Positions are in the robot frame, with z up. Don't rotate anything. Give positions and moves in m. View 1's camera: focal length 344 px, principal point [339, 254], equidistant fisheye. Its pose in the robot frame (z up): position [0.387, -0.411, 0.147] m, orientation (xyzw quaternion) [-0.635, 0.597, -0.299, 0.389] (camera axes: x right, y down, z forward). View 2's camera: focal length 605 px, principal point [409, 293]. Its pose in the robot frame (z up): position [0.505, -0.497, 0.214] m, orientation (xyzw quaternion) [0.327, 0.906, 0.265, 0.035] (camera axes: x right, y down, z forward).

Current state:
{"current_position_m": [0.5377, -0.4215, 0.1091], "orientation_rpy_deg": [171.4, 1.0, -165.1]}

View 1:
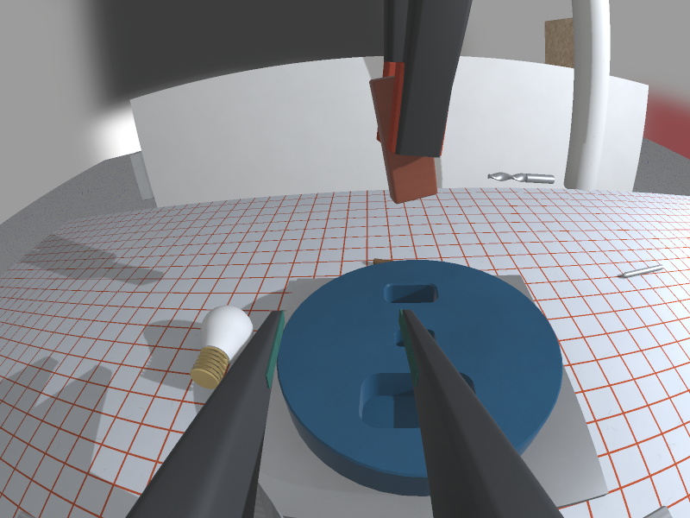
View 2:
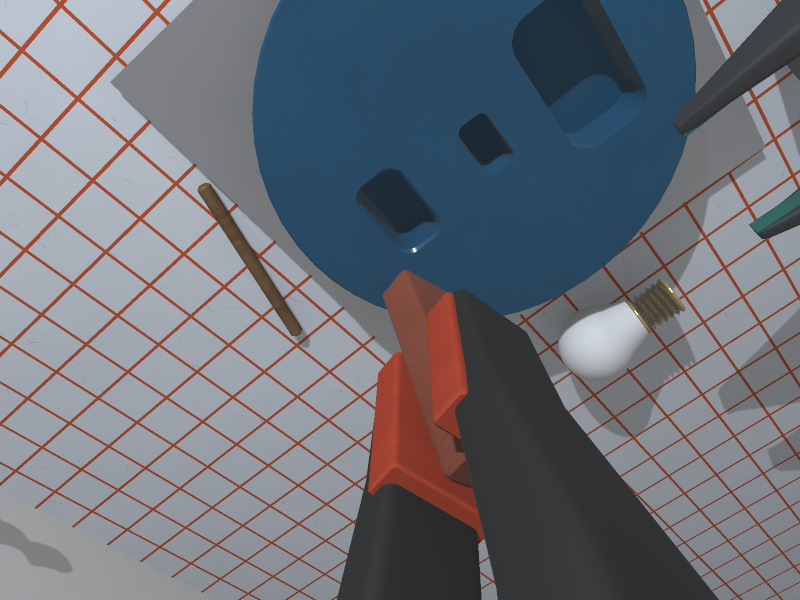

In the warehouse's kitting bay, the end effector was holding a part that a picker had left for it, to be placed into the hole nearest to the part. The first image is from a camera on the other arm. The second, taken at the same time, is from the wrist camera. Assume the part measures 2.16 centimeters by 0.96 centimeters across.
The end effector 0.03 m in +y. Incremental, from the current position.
[0.0000, 0.0300, 0.0000]
